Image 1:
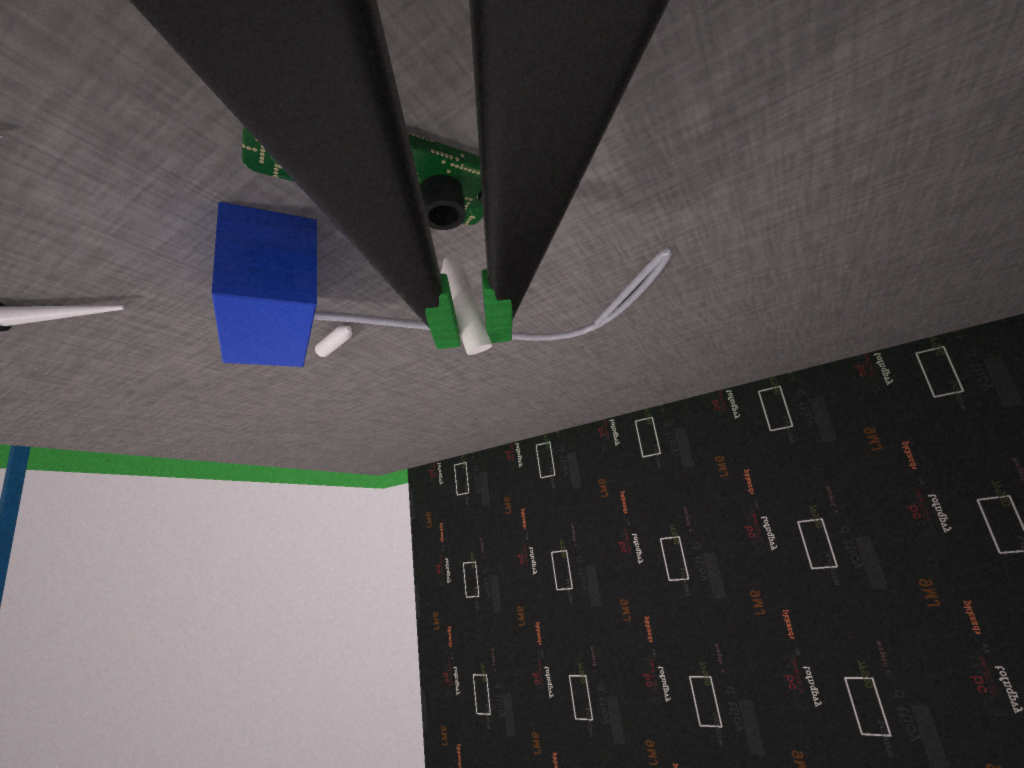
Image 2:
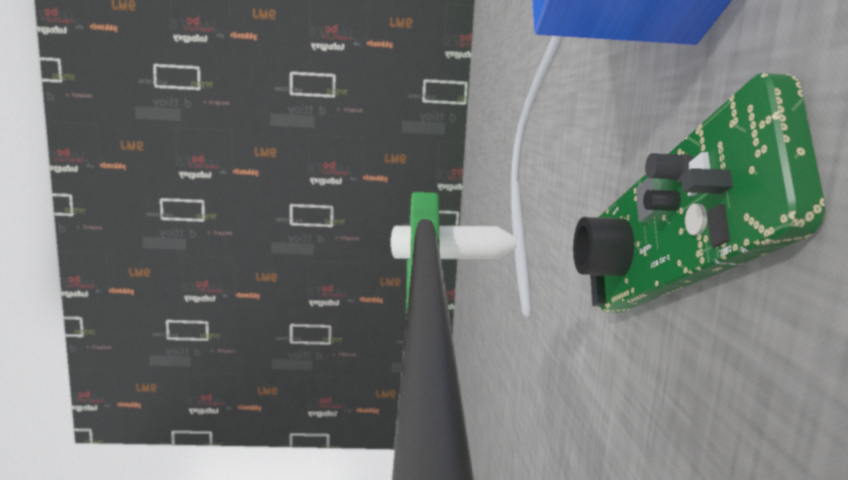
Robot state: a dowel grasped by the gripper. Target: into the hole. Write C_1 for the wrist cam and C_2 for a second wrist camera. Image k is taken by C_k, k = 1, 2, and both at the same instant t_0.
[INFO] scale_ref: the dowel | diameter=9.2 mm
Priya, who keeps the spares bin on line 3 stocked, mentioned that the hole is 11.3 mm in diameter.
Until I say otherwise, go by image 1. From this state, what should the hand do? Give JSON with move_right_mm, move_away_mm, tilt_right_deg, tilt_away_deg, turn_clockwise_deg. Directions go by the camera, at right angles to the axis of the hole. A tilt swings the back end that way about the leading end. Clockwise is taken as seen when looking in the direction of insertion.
{"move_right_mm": 0.2, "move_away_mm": 0.2, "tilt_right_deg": -13, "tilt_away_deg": -10, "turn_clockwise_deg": 0}
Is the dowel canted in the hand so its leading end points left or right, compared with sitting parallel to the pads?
left
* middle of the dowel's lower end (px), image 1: (447, 259)
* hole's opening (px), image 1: (443, 215)
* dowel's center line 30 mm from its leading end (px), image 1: (475, 337)
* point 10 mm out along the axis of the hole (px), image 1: (445, 239)
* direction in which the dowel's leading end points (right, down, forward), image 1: [-0.34, -0.93, 0.11]
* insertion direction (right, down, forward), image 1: [-0.12, -0.94, 0.31]
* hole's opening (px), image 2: (582, 245)
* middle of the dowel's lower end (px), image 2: (516, 242)
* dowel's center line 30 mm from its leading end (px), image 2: (411, 242)
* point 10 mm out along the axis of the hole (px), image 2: (546, 244)
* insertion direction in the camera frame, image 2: [1.00, 0.04, 0.05]
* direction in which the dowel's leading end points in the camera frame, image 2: [0.97, 0.01, -0.23]
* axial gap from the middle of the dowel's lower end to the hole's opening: 19 mm
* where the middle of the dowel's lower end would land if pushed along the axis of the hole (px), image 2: (582, 245)
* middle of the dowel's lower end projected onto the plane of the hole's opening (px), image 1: (443, 215)
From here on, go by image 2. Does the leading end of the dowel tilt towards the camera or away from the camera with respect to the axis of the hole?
towards
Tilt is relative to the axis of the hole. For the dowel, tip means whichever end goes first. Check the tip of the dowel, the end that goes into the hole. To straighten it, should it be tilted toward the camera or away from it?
Away from it
